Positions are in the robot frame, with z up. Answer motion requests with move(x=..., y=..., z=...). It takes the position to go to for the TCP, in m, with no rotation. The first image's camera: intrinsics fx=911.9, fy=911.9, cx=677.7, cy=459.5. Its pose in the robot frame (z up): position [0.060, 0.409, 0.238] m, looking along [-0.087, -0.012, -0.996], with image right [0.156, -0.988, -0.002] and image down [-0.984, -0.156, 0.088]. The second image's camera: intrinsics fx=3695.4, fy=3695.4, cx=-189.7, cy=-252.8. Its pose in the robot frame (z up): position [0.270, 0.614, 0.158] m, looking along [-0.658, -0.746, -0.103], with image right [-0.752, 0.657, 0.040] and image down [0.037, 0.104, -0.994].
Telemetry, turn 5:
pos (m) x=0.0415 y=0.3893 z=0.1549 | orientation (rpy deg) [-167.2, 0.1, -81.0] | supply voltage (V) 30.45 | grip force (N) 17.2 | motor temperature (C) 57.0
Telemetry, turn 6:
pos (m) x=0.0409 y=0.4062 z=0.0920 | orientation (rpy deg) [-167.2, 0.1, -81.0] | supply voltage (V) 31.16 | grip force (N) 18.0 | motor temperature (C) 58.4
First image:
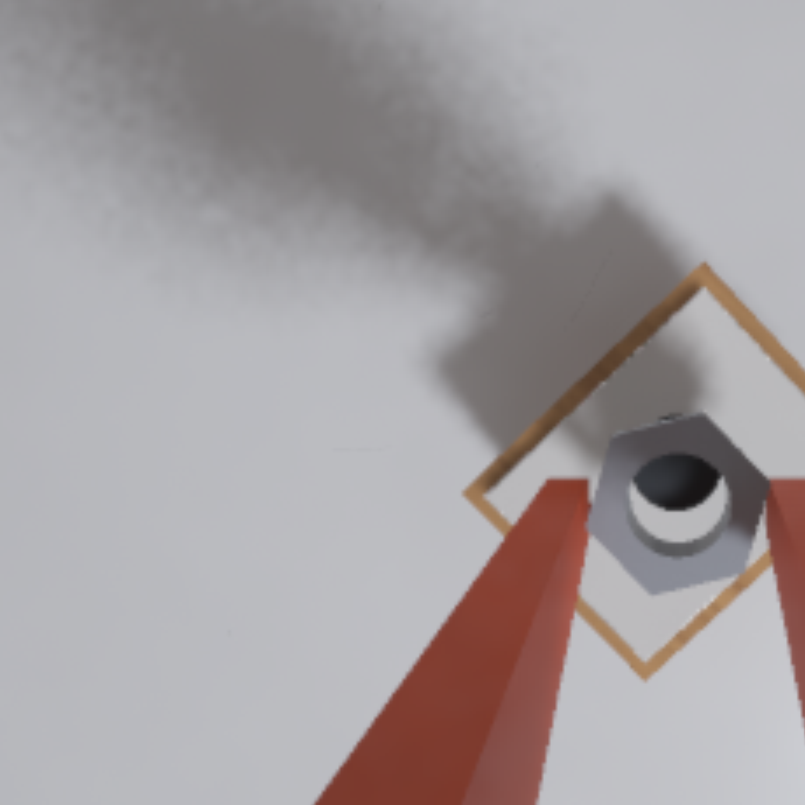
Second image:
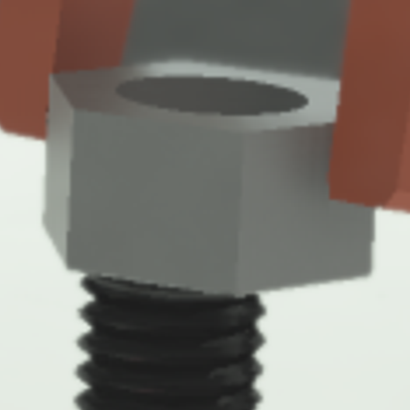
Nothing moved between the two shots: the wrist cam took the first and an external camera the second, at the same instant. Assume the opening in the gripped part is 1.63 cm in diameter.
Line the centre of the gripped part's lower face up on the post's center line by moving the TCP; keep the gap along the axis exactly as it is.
move(x=0.0455, y=0.4072, z=0.0920)
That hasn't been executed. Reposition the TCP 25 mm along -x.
move(x=0.0159, y=0.4062, z=0.0920)
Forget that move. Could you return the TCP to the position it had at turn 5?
move(x=0.0415, y=0.3893, z=0.1549)
